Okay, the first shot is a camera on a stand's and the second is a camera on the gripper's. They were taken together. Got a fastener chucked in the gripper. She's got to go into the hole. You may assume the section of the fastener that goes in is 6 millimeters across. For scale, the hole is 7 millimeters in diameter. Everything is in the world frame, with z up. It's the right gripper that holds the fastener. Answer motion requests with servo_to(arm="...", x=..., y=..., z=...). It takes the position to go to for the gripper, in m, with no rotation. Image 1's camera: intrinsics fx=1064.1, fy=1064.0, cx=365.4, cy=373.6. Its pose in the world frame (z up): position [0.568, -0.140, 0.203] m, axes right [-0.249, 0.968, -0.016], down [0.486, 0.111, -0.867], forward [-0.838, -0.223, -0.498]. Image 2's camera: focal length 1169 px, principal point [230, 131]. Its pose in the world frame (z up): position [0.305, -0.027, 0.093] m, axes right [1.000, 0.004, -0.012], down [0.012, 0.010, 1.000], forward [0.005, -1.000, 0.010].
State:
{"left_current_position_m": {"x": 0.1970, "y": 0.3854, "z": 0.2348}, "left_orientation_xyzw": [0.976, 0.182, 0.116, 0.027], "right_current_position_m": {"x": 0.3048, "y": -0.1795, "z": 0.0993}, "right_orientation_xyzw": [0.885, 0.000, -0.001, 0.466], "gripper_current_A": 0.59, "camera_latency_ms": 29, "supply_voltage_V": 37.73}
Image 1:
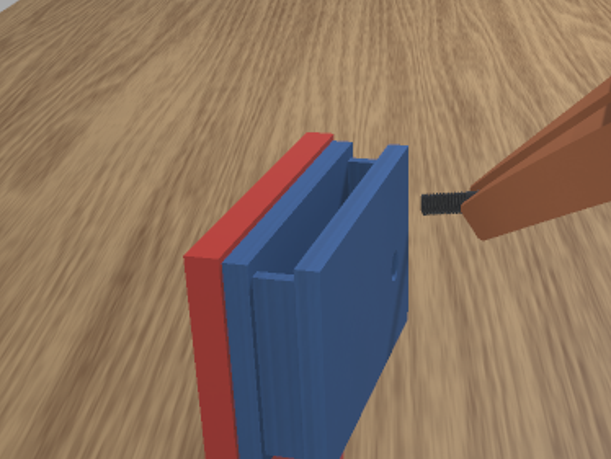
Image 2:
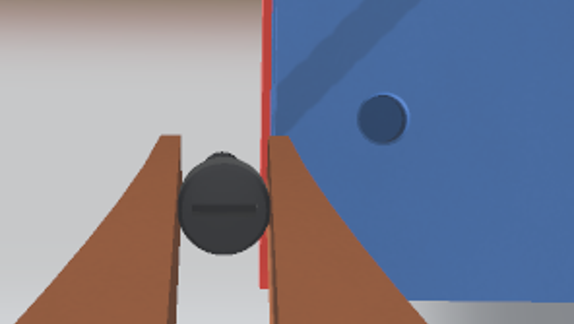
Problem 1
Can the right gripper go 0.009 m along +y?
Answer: servo_to(arm="right", x=0.3048, y=-0.1705, z=0.0993)

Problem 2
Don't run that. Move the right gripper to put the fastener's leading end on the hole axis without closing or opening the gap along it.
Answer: servo_to(arm="right", x=0.3280, y=-0.1795, z=0.0915)
